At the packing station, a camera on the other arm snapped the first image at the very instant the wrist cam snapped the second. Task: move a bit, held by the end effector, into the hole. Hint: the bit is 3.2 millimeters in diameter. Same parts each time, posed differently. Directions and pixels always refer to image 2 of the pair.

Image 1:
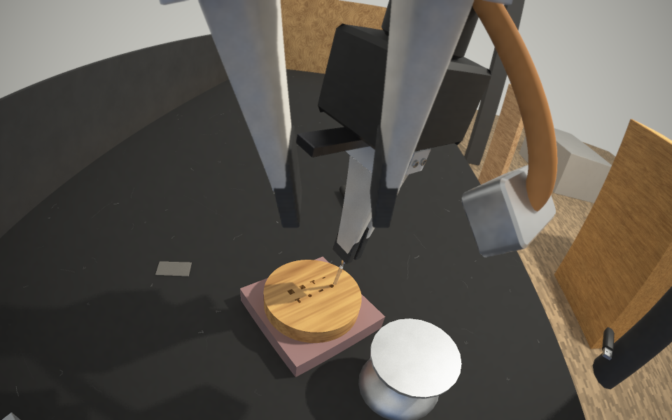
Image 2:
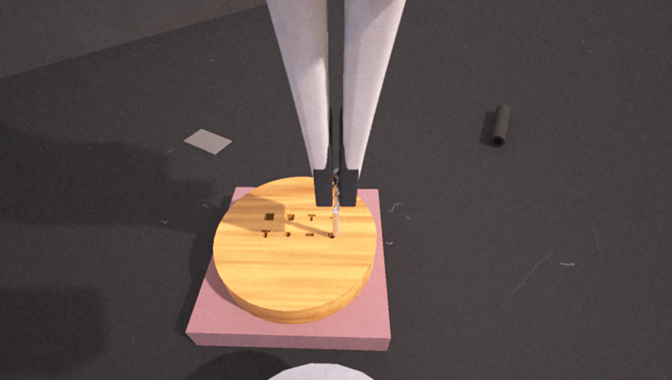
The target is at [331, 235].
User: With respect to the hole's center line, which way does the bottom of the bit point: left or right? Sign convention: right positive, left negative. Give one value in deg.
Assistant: 0

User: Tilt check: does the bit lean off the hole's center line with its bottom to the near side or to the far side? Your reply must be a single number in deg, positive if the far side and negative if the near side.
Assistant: 8

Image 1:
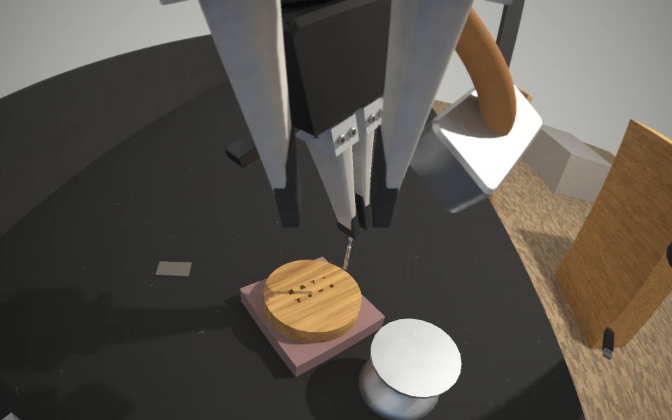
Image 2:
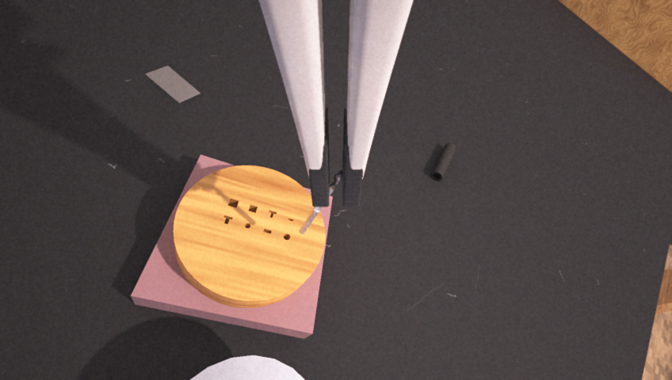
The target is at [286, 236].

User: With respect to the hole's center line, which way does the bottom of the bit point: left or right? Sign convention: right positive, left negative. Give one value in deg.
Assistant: -1

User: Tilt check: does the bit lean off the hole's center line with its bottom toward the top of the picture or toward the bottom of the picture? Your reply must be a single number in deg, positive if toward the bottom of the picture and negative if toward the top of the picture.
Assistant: 2

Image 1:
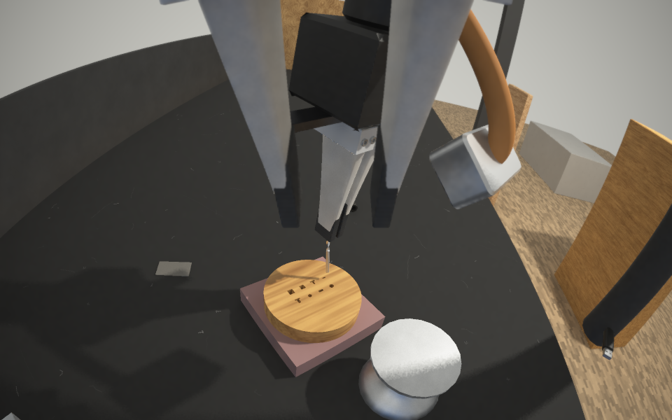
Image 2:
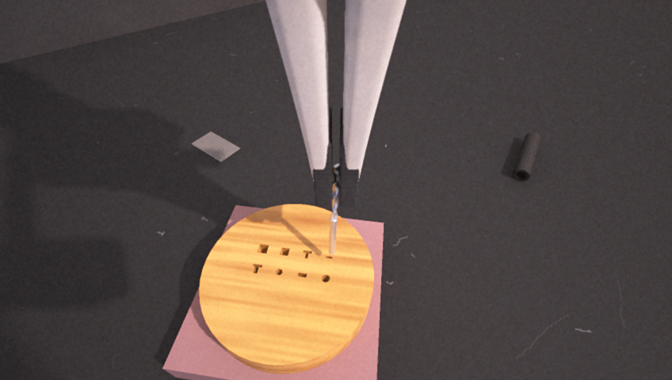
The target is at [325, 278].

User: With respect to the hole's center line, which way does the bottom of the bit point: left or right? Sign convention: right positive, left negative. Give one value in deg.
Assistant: -2

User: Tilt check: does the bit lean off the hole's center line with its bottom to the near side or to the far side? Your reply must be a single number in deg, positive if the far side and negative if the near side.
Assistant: -10

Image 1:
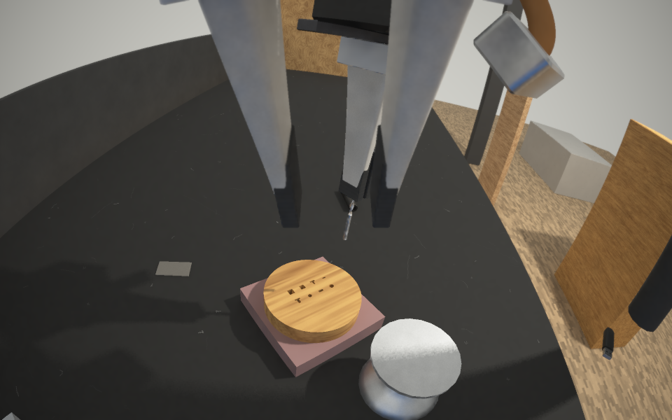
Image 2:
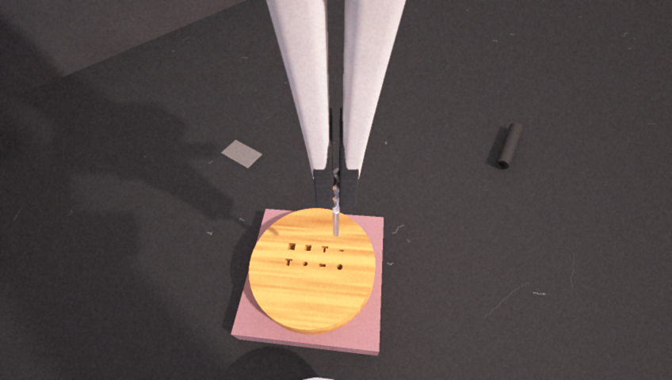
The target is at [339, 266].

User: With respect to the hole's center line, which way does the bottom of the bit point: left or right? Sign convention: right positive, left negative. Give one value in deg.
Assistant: -3

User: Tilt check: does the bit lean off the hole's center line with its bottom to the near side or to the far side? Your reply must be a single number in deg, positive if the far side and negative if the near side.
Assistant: -1

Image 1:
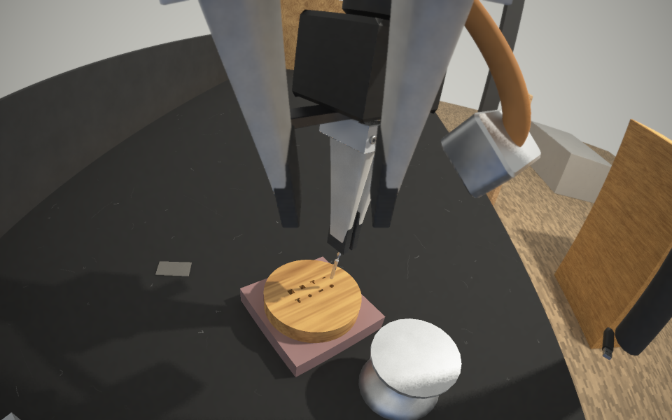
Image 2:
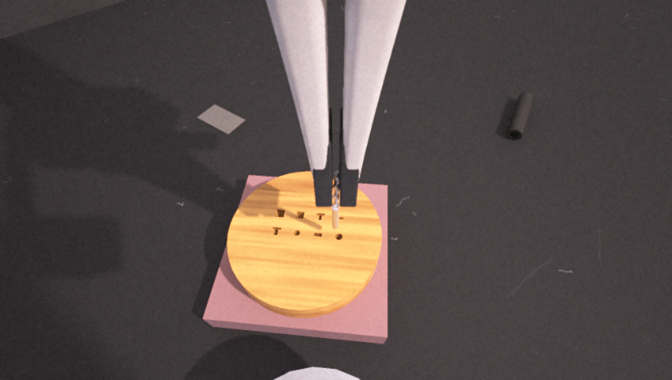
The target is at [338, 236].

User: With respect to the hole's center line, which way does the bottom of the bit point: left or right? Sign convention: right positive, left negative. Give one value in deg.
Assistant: 0

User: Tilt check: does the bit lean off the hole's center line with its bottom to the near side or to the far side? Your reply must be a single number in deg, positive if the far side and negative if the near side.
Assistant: 6

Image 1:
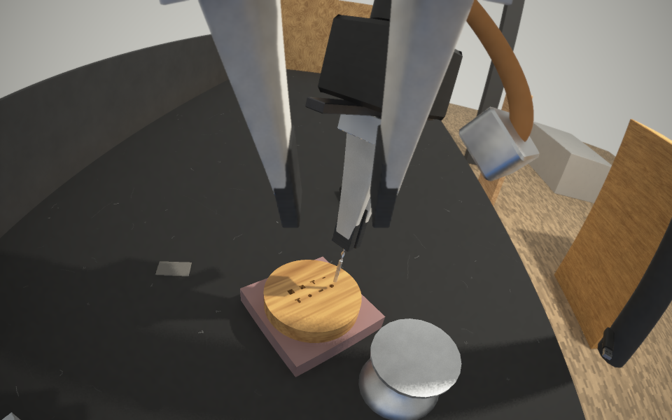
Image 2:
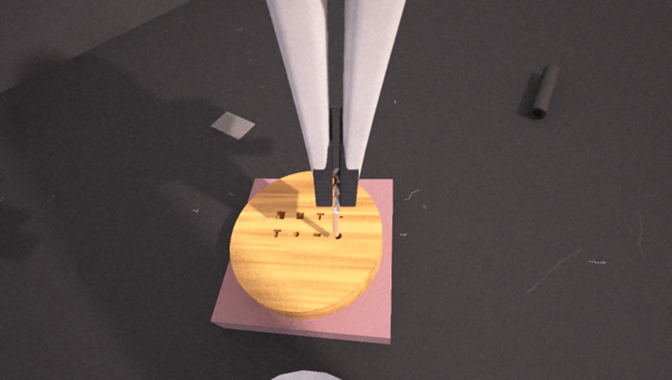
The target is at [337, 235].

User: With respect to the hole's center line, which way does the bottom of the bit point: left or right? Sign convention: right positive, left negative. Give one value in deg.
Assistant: -8
